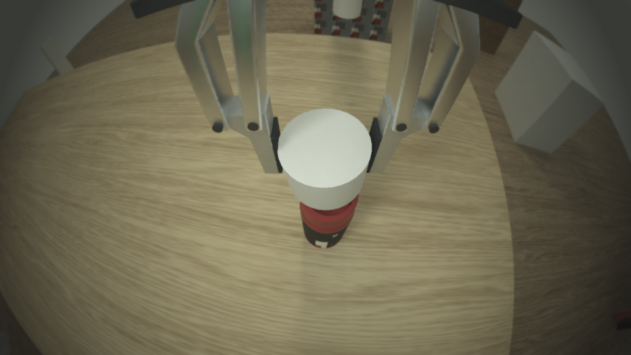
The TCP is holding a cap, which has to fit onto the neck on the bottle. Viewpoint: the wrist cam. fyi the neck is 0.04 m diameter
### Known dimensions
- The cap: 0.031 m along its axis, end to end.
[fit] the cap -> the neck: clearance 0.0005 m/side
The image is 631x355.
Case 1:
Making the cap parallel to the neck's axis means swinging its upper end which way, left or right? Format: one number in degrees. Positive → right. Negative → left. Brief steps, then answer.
Bottom at (325, 173)
30 mm back along its center line: (324, 144)
If it were straight, that would be at (328, 144)
The difference has a component of 4.3 px left
At about 2.18 px/mm, that's 4.3 / 2.18 = 2.0 mm
Its upper end leans asin(2.0 / 30) = 4° that way, so its bottom points right
Answer: 4
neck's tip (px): (329, 192)
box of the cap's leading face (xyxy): [288, 142, 363, 210]
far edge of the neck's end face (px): (332, 168)
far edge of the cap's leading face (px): (330, 142)
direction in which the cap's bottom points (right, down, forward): [0.06, 0.43, 0.90]
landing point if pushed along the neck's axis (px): (324, 192)
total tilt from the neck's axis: 4°
